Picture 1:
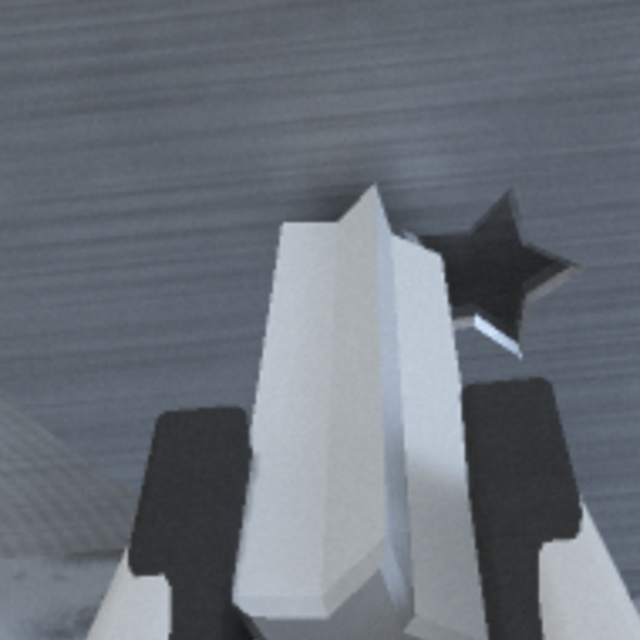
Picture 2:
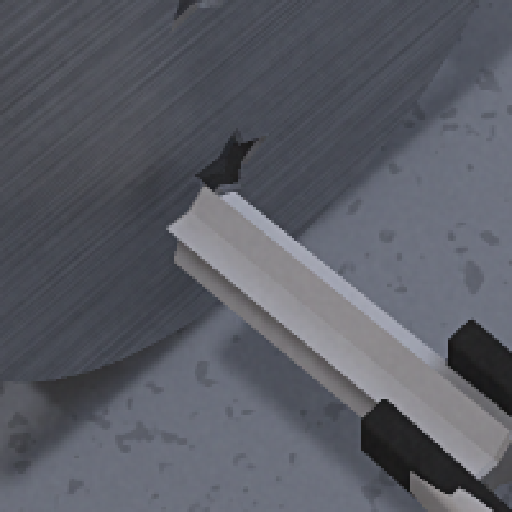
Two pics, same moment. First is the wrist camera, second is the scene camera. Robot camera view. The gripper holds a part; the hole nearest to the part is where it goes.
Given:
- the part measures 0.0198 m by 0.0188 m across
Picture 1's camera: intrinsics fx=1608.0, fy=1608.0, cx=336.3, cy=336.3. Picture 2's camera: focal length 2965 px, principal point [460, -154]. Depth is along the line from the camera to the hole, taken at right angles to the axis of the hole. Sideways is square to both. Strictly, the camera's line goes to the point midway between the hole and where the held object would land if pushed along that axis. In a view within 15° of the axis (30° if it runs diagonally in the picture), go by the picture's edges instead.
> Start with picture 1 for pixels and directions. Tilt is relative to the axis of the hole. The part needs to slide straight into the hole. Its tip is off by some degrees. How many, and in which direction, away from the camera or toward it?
3 degrees, away from the camera.
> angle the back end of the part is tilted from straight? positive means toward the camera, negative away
+3°
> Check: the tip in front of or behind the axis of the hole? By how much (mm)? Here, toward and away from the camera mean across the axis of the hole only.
7 mm in front
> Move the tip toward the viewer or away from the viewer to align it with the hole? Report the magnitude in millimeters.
7 mm away
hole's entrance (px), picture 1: [487, 277]
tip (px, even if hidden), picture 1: [356, 261]
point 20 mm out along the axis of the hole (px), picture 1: [500, 340]
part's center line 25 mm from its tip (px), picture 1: [356, 334]
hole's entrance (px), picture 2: [227, 169]
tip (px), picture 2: [195, 218]
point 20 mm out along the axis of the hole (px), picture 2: [290, 221]
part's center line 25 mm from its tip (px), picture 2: [276, 284]
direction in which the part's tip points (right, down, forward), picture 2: [-0.72, -0.49, 0.48]
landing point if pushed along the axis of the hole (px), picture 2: [170, 196]
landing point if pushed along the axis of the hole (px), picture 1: [356, 238]
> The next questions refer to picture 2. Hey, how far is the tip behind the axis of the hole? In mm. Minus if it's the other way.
-13
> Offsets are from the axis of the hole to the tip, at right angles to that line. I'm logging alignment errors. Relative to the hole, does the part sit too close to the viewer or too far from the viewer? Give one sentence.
It sits too close to the viewer.
